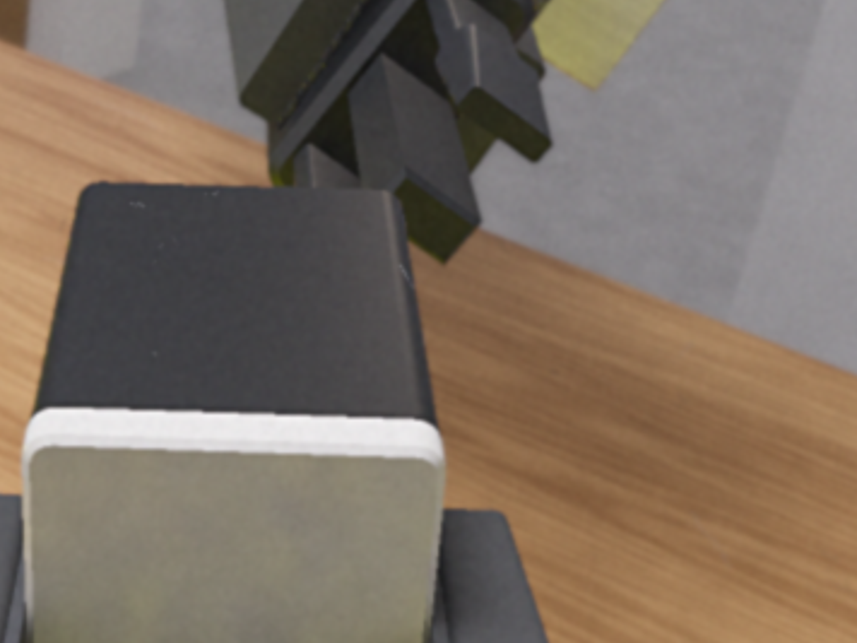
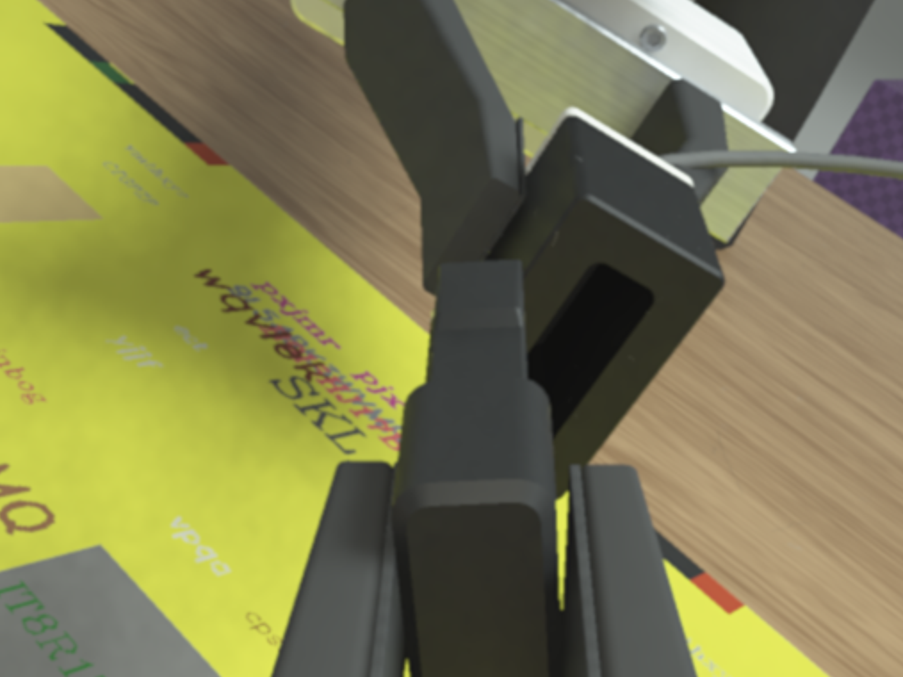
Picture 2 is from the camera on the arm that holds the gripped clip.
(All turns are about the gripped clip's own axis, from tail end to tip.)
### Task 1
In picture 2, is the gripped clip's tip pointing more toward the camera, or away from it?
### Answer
away

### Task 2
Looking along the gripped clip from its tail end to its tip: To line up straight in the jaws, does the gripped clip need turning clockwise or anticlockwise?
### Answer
clockwise
